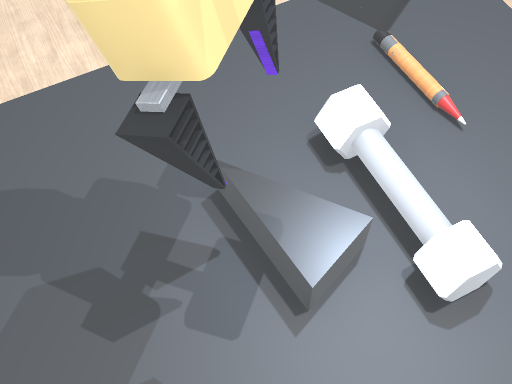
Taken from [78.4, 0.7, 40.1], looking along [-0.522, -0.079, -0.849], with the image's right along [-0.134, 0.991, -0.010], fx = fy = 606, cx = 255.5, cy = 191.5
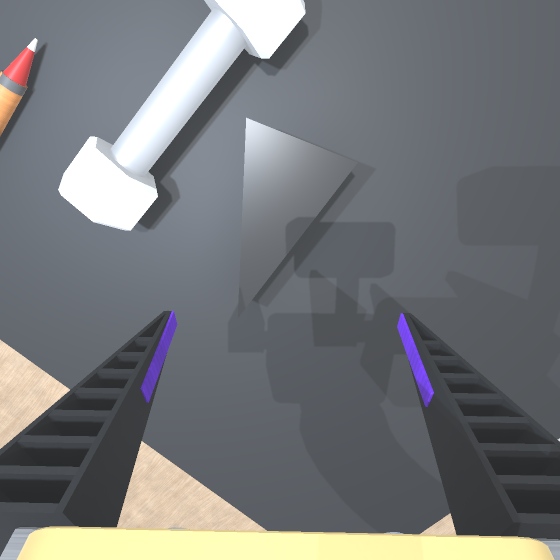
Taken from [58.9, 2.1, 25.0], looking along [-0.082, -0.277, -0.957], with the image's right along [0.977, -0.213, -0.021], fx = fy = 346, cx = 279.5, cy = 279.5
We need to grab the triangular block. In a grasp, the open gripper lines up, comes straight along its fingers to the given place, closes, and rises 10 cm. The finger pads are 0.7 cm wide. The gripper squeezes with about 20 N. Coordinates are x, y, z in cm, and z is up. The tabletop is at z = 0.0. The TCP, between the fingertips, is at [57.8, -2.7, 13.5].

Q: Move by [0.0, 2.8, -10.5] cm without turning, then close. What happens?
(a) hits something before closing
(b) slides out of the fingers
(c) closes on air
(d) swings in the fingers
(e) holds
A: e
